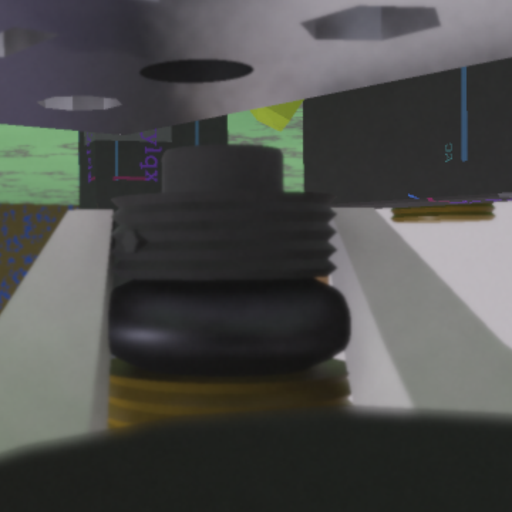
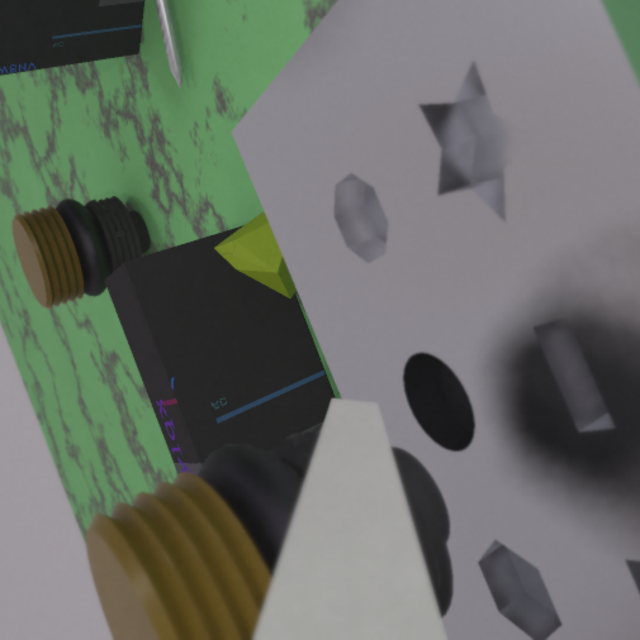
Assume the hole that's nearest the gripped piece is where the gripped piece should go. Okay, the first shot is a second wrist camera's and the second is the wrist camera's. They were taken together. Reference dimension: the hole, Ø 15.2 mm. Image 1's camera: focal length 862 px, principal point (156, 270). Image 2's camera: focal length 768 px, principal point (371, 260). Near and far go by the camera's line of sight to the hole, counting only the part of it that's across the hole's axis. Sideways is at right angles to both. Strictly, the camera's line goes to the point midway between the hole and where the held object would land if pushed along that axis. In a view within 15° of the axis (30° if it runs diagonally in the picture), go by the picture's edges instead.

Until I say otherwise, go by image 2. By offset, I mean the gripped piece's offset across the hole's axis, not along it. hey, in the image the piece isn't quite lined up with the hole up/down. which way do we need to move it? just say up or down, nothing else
up
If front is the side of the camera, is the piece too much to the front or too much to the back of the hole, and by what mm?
Too much to the front, 1.6 mm.
